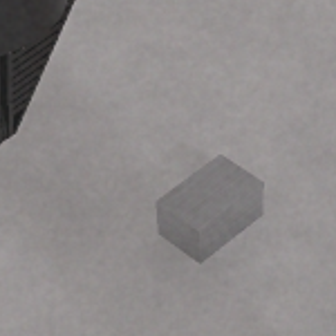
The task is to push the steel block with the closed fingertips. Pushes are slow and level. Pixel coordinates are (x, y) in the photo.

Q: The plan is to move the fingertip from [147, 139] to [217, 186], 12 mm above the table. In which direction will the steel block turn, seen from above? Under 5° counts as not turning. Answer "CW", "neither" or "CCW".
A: CW
